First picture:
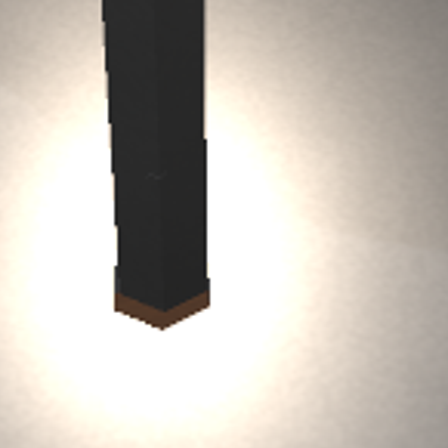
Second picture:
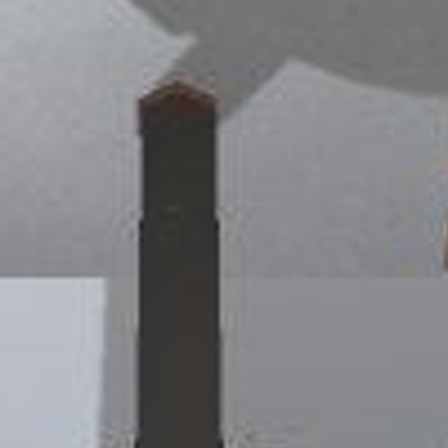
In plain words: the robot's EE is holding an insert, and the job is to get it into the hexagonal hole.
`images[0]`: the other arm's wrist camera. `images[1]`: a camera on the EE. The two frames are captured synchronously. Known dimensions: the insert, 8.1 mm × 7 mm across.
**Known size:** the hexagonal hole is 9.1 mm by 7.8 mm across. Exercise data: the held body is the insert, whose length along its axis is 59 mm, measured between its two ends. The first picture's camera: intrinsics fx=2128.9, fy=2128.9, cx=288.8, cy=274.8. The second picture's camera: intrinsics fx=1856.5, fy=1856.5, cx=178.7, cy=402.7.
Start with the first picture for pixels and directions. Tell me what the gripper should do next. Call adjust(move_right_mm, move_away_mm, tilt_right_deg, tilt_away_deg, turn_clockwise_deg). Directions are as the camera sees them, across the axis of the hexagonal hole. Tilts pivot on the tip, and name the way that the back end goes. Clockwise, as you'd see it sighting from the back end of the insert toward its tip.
adjust(-0.2, -0.3, 0, 0, 0)
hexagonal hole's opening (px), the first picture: [161, 286]
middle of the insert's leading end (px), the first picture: [162, 275]
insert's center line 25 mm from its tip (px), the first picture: [155, 53]
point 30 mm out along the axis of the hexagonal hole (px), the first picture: [151, 16]
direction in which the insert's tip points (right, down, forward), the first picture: [-0.02, 0.63, 0.77]
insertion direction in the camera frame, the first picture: [-0.02, 0.63, 0.77]
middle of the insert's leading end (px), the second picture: [179, 122]
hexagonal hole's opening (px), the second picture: [177, 117]
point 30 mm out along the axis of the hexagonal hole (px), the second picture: [177, 343]
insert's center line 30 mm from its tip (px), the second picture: [179, 349]
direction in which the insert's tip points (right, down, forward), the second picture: [0.00, -0.75, 0.66]
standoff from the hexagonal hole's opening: 1.1 mm
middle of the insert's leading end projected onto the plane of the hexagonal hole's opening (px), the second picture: [179, 115]
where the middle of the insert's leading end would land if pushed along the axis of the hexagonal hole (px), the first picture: [163, 283]

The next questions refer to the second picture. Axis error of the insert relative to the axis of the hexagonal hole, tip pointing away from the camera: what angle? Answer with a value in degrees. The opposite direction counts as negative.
0
